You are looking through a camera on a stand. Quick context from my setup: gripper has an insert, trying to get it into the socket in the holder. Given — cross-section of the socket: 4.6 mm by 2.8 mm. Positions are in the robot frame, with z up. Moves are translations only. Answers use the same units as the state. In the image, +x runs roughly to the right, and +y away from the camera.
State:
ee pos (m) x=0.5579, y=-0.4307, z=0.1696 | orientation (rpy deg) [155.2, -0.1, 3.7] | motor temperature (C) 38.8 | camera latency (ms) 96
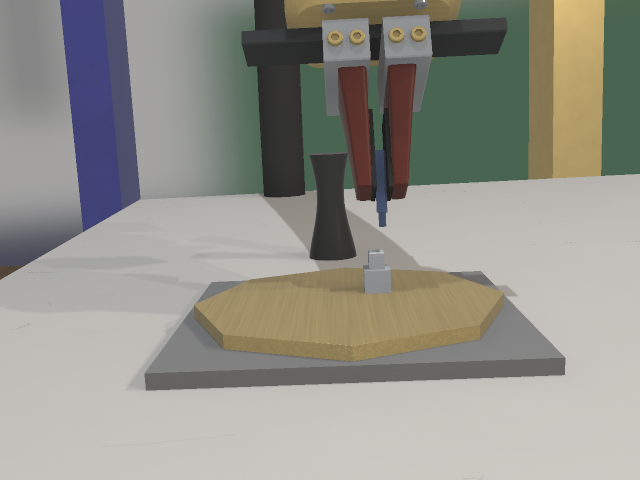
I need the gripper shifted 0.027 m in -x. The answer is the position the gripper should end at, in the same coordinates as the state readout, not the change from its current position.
x=0.5309, y=-0.4307, z=0.1696
